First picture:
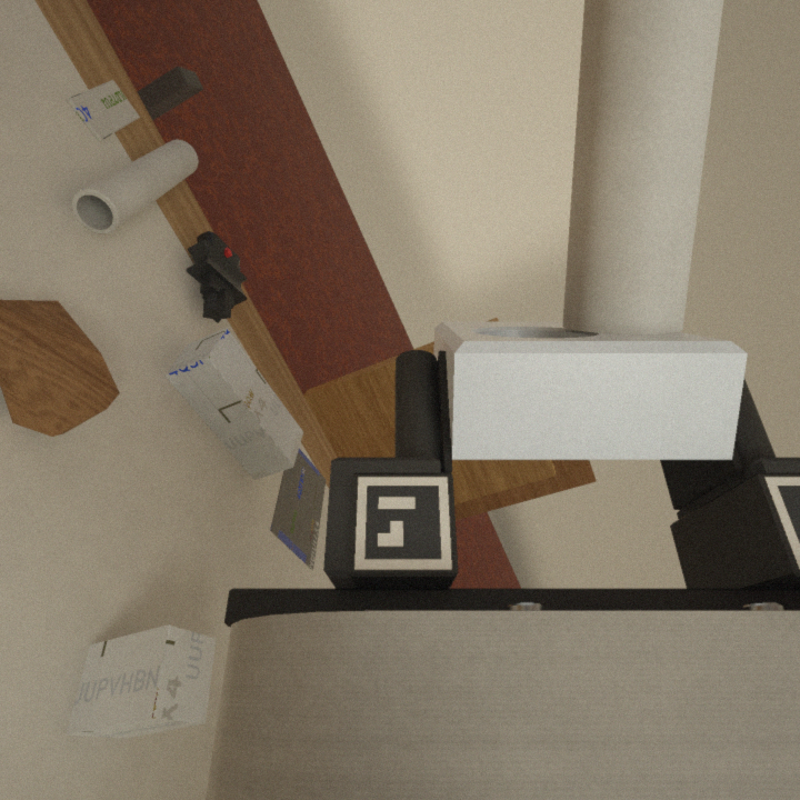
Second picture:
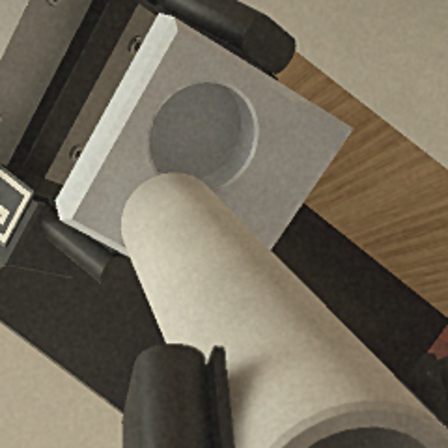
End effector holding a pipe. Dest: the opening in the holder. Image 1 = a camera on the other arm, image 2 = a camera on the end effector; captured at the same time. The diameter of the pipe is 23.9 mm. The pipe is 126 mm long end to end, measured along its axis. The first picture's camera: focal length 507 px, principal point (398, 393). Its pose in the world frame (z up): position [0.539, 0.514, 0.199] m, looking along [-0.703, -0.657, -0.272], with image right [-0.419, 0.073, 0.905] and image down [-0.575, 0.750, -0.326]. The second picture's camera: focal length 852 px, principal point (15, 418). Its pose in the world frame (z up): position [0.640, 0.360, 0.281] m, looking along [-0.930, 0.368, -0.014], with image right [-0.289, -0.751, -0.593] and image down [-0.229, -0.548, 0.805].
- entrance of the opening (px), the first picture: (532, 331)
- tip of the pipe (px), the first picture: (620, 327)
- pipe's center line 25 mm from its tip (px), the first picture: (631, 205)
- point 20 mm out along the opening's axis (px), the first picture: (538, 232)
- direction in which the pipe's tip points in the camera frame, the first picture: [0.01, 0.97, 0.24]
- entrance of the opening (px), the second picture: (202, 139)
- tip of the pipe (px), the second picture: (170, 223)
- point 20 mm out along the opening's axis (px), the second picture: (222, 155)
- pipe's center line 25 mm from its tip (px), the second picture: (188, 251)
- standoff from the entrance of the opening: 0.6 mm
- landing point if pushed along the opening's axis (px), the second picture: (169, 222)
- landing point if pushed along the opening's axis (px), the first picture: (619, 330)

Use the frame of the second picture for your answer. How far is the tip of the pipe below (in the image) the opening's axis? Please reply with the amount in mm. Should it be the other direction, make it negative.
19.5

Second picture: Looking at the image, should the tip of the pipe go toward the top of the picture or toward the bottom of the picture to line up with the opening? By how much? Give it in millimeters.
19.5 mm up

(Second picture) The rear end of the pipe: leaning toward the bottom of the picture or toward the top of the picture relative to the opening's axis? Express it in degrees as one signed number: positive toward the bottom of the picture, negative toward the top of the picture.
-1

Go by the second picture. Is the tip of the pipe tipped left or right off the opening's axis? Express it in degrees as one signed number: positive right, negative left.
1

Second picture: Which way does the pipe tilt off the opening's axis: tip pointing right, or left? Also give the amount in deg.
1 degree right

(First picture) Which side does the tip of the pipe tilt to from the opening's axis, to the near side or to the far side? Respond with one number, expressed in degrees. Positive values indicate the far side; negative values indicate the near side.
2

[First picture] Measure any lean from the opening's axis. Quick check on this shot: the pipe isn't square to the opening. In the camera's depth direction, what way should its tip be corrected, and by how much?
Toward the camera, 2°
